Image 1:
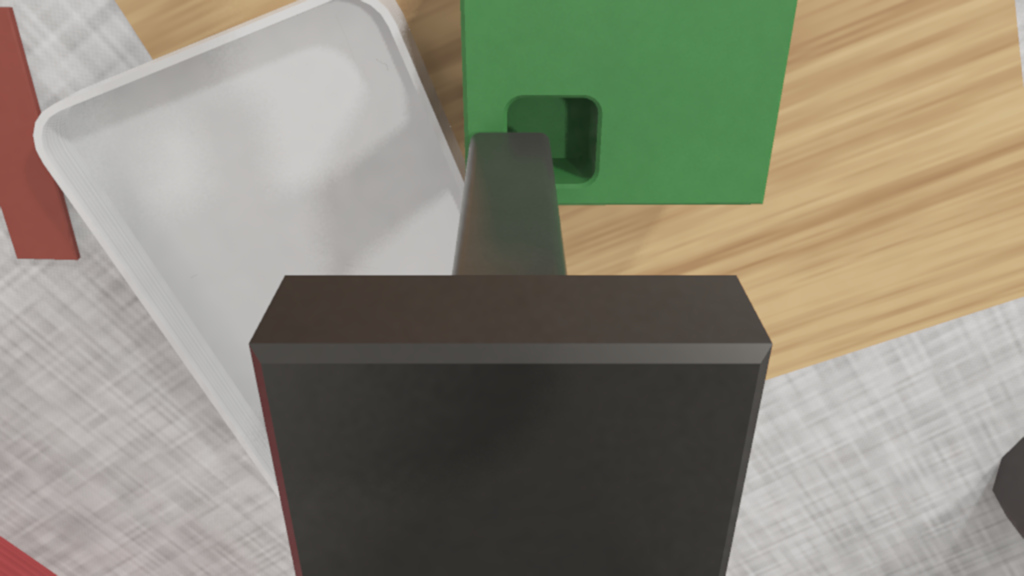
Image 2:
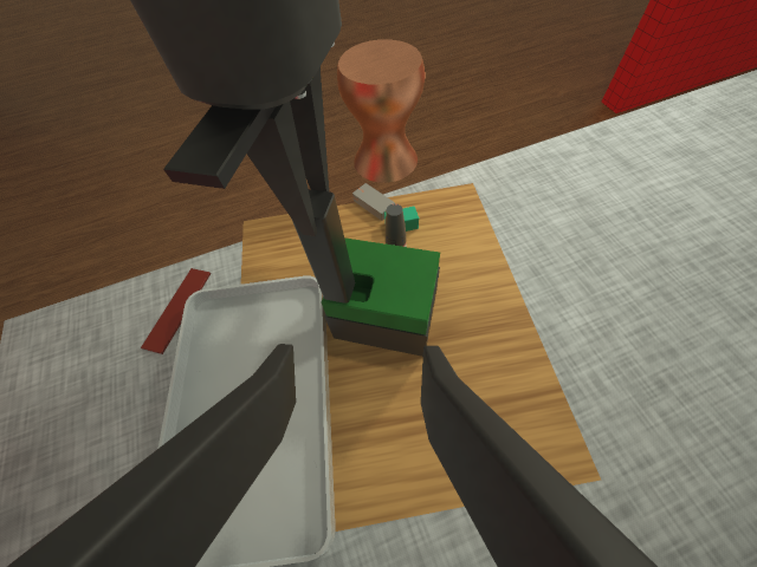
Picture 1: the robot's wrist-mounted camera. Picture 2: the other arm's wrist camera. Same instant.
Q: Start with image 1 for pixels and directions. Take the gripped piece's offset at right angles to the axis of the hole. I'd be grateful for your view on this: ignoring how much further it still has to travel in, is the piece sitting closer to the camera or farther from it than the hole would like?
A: farther
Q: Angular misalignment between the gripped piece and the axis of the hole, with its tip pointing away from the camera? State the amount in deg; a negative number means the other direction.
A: 0
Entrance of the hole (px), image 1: (552, 143)
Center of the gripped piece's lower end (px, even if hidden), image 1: (509, 169)
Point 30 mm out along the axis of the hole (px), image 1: (558, 185)
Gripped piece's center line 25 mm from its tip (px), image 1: (509, 206)
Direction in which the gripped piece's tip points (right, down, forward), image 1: [0.00, -0.49, 0.87]
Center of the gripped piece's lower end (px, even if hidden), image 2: (339, 290)
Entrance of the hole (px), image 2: (356, 286)
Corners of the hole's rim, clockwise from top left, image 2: (345, 271), (374, 276), (367, 302), (337, 297)
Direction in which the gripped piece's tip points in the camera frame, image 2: [0.07, 0.52, 0.85]
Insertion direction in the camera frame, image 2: [0.06, 0.52, 0.85]
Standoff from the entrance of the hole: 2 mm
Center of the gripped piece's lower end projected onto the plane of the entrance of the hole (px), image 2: (340, 291)
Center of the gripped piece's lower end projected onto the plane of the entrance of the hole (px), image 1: (509, 166)
